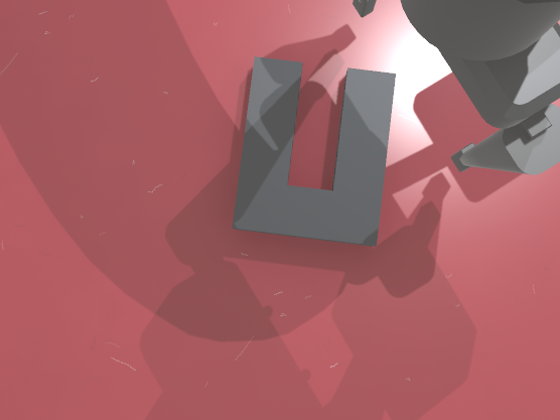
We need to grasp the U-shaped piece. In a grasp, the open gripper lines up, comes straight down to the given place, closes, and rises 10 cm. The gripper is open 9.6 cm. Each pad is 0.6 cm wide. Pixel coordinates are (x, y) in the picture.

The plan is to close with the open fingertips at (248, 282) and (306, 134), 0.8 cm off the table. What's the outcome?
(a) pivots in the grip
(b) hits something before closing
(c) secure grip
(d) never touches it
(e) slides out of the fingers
c
